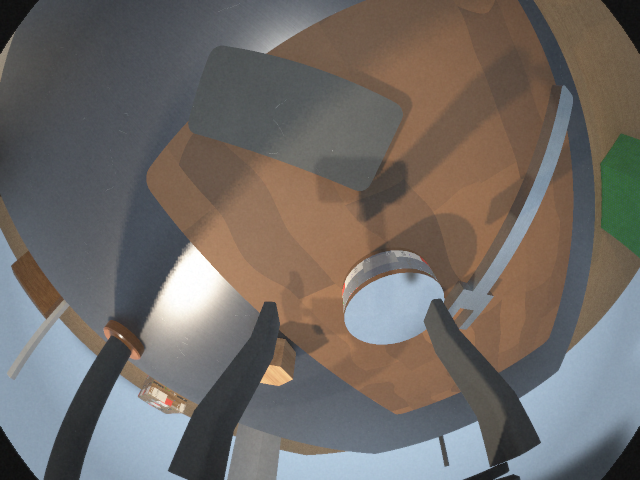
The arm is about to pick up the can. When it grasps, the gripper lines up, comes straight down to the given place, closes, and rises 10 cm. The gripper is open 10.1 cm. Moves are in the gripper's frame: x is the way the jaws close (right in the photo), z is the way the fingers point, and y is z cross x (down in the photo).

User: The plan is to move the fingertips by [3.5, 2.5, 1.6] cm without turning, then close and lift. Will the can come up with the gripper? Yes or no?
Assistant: No

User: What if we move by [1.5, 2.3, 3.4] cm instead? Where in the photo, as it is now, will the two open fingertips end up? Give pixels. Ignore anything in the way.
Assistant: [307, 304] and [423, 301]
